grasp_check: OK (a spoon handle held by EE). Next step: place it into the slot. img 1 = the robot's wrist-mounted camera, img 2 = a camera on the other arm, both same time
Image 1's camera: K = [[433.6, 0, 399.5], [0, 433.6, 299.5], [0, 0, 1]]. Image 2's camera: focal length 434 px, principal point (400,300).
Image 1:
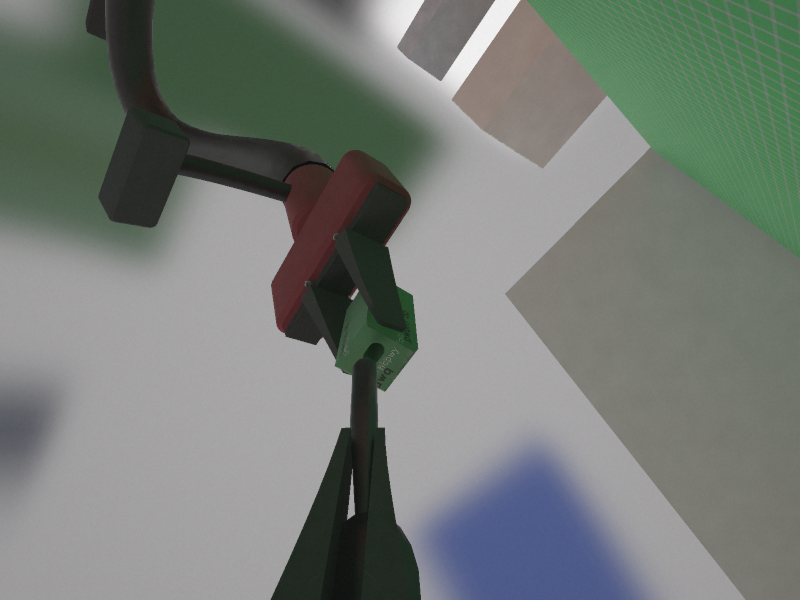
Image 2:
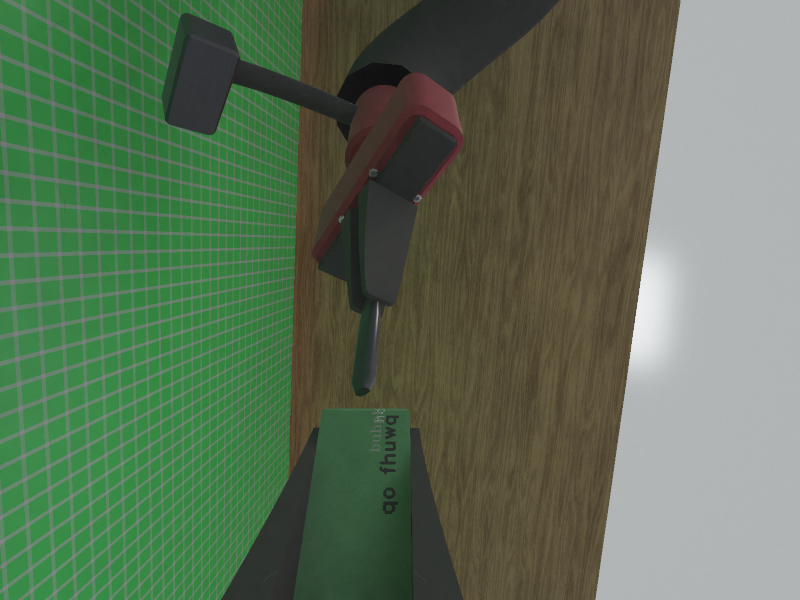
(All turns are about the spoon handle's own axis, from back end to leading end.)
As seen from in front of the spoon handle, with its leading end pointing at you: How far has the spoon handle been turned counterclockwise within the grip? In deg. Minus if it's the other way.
-13.5

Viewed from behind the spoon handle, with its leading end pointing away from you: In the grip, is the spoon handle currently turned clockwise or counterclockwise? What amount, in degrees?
Counterclockwise, 13.5°

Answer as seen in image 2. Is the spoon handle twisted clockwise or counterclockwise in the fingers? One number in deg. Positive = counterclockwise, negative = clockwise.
-13.5

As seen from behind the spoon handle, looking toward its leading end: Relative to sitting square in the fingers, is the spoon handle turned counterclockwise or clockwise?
Counterclockwise
